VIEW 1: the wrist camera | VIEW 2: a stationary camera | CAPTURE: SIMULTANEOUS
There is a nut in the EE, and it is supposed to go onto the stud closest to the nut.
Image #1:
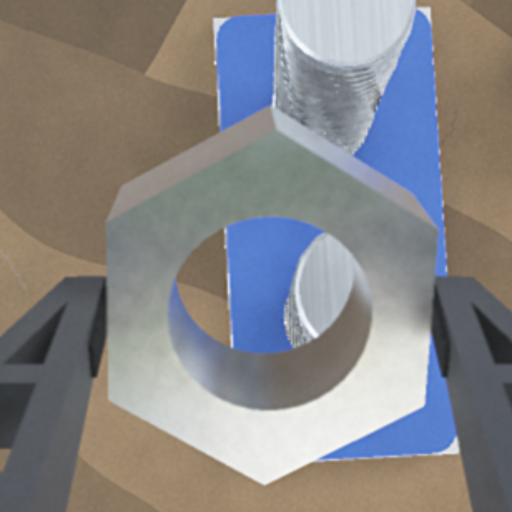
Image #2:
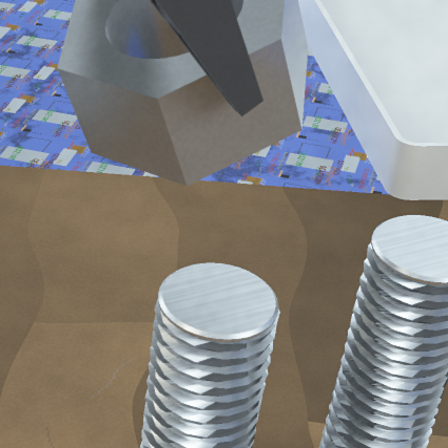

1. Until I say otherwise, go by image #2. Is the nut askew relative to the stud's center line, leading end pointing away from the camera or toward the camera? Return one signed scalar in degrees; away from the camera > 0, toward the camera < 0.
13
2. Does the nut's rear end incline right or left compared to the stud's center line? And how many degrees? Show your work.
Leading end at (200, 101)
10 mm back along its center line: (187, 59)
If it were straight, that would be at (206, 52)
The difference has a component of 17.6 px left
At about 5.64 px/mm, that's 17.6 / 5.64 = 3.1 mm
Its rear end leans asin(3.1 / 10) = 18° that way, so its leading end points right
Answer: left, 18°
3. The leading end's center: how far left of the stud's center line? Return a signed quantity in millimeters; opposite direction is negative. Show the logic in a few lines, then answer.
Leading end at (200, 101), stud at (218, 297)
Gap along the axis ≈ 33.6 mm
Pushed straight on, it lands at (182, 247)
Its miss has a component of 43.1 px left
Scale that way ≈ 5.13 px/mm
Offset = 43.1 / 5.13 = 8.4 mm
Answer: 8.4
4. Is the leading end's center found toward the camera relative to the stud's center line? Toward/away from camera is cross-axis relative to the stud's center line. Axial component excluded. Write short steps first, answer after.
Leading end at (200, 101), stud at (218, 297)
Gap along the axis ≈ 33.6 mm
Pushed straight on, it lands at (182, 247)
Its miss has a component of 44.2 px away from the camera
Scale that way ≈ 3.08 px/mm
Offset = 44.2 / 3.08 = 14.4 mm
Answer: no
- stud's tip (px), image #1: (364, 289)
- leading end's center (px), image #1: (265, 269)
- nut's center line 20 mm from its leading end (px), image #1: (270, 315)
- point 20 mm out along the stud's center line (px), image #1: (377, 277)
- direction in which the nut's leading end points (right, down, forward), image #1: [-0.03, -0.33, 0.94]
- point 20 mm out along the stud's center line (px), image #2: (232, 211)
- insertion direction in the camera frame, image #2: [-0.06, 0.78, 0.62]
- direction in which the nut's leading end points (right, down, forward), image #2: [0.28, 0.64, 0.72]
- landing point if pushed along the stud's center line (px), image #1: (264, 290)
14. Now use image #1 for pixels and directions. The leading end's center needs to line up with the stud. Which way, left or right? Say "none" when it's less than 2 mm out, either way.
right
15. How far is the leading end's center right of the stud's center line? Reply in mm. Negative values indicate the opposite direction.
-16.6
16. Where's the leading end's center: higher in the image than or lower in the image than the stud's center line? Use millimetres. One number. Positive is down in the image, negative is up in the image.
0.2
